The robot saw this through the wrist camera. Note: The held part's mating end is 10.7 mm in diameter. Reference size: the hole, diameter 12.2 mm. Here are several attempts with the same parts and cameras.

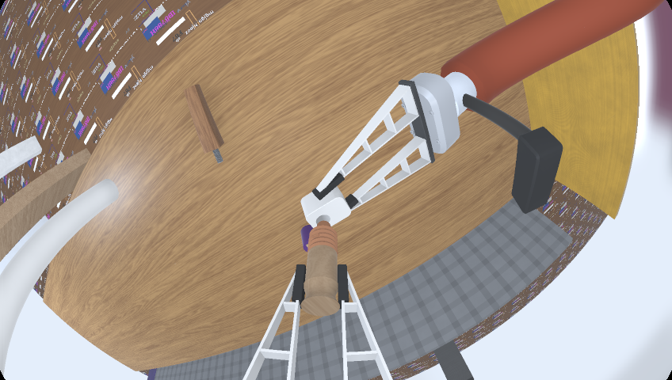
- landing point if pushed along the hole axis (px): [320, 217]
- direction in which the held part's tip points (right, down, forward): [-0.01, -0.49, 0.87]

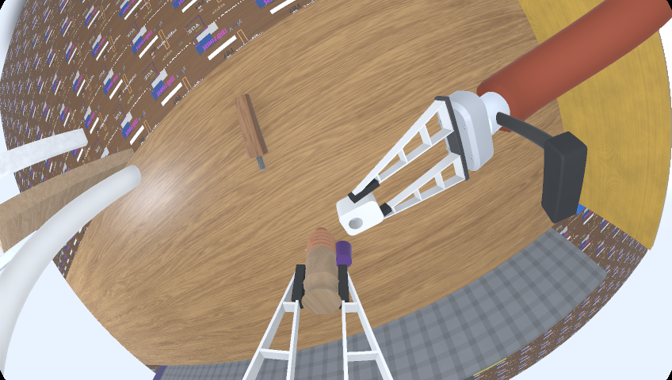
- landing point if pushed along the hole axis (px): [320, 225]
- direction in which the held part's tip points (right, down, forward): [-0.05, -0.36, 0.93]

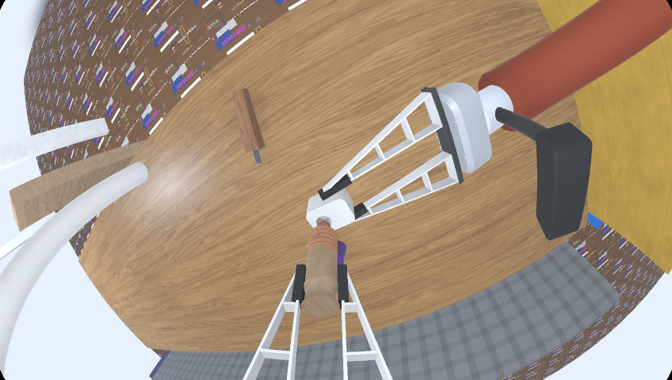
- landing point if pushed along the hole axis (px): [323, 222]
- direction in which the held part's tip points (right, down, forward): [-0.01, -0.49, 0.87]

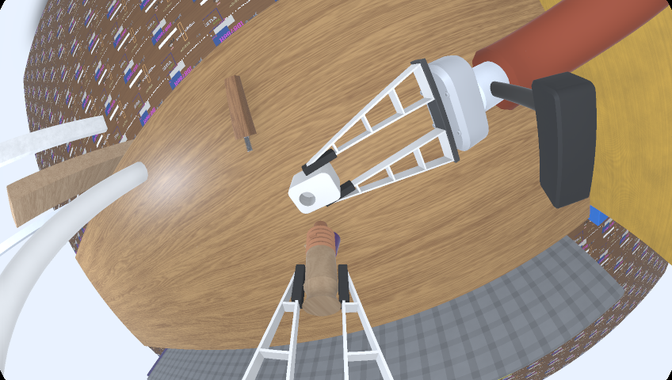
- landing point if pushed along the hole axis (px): [320, 223]
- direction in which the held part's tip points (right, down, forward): [-0.06, -0.49, 0.87]
